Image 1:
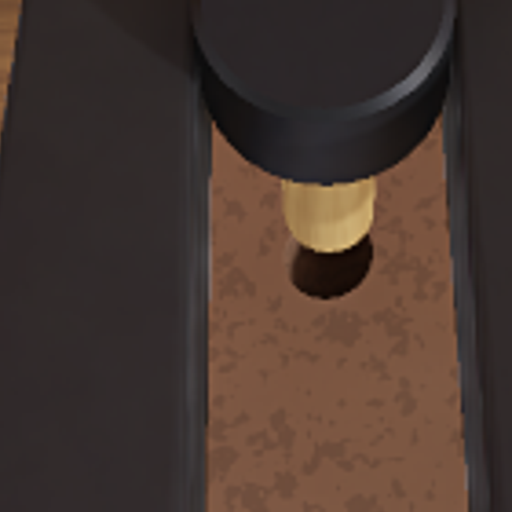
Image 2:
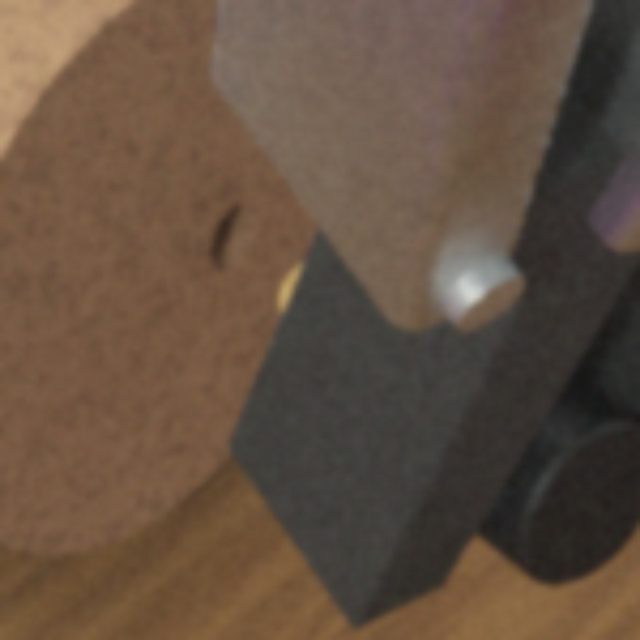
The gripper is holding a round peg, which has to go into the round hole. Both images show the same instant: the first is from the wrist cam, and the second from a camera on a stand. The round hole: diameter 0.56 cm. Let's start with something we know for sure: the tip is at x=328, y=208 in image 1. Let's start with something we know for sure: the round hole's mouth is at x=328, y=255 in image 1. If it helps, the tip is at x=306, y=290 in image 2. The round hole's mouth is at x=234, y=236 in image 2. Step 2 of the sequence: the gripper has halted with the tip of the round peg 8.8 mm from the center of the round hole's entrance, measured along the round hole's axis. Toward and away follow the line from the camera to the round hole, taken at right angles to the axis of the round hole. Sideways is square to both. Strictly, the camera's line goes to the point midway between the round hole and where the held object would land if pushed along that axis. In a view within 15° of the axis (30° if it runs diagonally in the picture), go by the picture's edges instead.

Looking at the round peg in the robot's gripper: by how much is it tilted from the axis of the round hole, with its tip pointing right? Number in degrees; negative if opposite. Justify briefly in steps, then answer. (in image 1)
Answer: Tip at x=328, y=208
30 mm back along its center line: x=323, y=7
If it were straight, that would be at x=196, y=12
The difference has a component of 124.2 px right
At about 20.1 px/mm, that's 124.2 / 20.1 = 6.2 mm
Its rear end leans asin(6.2 / 30) = 12° that way, so its tip points left
Final answer: -12
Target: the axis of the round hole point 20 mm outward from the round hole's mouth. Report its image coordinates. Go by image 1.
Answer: x=249, y=143
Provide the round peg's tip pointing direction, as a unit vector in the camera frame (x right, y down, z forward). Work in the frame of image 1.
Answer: [0.02, 0.42, 0.91]
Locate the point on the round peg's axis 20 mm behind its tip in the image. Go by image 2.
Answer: x=482, y=423
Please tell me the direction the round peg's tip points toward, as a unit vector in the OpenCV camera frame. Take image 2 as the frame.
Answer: [-0.60, -0.38, 0.70]
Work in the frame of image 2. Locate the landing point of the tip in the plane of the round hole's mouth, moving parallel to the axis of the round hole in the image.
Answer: x=216, y=245
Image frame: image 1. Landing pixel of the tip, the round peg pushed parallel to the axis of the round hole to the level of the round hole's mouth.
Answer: x=360, y=255
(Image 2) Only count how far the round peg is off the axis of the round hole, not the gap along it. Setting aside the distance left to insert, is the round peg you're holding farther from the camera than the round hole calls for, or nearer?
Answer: Nearer
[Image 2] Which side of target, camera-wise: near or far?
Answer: Near.
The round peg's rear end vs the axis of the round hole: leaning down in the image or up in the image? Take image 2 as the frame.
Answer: Down
